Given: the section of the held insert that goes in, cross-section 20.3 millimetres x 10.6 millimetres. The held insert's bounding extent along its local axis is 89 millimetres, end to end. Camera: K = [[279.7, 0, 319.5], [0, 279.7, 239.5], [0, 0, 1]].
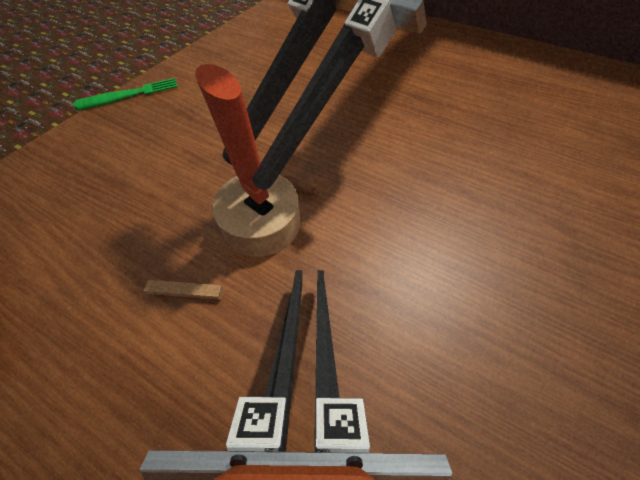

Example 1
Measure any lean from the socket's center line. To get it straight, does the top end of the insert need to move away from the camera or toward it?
Away

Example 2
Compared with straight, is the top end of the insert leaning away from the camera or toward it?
Toward

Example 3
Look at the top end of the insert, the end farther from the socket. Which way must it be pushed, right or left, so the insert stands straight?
Right

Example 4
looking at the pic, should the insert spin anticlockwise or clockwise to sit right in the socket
anticlockwise
